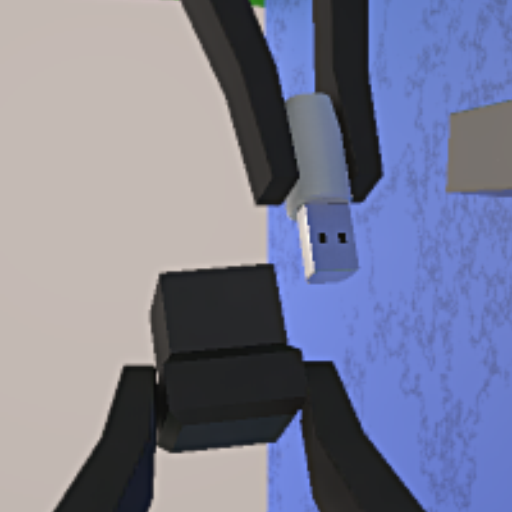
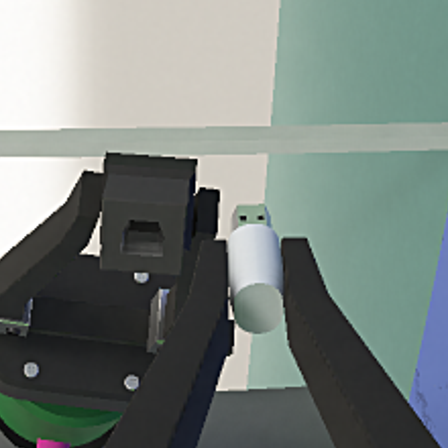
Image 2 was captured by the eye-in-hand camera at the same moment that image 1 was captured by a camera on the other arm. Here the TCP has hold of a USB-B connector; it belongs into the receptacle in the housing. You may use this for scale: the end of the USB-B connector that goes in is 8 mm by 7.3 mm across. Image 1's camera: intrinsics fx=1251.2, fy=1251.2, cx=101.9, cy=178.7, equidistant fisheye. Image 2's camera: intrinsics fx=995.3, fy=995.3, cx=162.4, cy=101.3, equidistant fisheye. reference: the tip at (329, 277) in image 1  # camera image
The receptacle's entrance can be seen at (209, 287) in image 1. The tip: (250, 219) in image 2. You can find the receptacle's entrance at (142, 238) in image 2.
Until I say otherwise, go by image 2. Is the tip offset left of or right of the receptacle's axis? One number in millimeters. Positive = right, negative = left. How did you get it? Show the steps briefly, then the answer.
Tip at (250, 219), receptacle at (142, 238)
Gap along the axis ≈ 2.8 mm
Pushed straight in, it lands at (250, 213)
Its miss has a component of 106.6 px right
Scale that way ≈ 4.81 px/mm
Offset = 106.6 / 4.81 = 22.2 mm
Answer: 22.2
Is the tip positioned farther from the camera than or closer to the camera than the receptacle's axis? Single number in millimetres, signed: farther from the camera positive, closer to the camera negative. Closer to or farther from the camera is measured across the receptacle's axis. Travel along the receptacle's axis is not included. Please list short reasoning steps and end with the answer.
Image 2: tip at (250, 219), receptacle at (142, 238)
Image 1: tip at (329, 277), receptacle at (209, 287)
Let g be the gap along the axis, d the offset away from image 2's camera, and s the offset to the right in image 2
s ≈ 22.2 mm
In image 2 it looks -7.1 mm out along the axis: 0.45 g + 0.89 d - 0.11 s = -7.1
In image 1 it looks -1.5 mm out along the axis: 0.93 g + 0.35 d - 0.08 s = -1.5
Solving: g = 2.8 mm, d = -6.6 mm
Answer: -6.6
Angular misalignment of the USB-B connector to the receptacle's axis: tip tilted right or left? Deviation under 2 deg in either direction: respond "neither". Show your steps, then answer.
Tip at (250, 219)
30 mm back along its center line: (258, 304)
If it were straight, that would be at (256, 291)
The difference has a component of 3.0 px right
At about 5.61 px/mm, that's 3.0 / 5.61 = 0.5 mm
Its back end leans asin(0.5 / 30) = 1° that way, so its tip points left
Answer: neither
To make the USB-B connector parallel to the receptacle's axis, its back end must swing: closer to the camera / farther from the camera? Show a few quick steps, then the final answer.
Tip at (250, 219)
30 mm back along its center line: (258, 304)
If it were straight, that would be at (256, 291)
The difference has a component of 13.5 px farther from the camera
At about 4.87 px/mm, that's 13.5 / 4.87 = 2.8 mm
Its back end leans asin(2.8 / 30) = 5° that way, so its tip points closer to the camera
Answer: Closer
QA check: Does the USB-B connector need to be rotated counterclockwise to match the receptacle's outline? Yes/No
No
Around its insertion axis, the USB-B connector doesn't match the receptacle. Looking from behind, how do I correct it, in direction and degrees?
Clockwise by 6°
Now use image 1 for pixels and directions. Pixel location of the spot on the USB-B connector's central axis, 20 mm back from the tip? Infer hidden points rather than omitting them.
(313, 166)
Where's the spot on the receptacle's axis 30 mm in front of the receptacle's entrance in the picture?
(183, 121)
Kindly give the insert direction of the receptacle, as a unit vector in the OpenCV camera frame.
[0.11, 0.89, -0.45]
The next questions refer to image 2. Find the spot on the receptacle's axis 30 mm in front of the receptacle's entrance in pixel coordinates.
(131, 310)
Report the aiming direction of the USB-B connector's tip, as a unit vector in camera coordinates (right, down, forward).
[0.03, -0.40, 0.91]
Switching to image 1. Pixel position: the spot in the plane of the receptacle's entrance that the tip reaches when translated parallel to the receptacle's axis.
(332, 293)
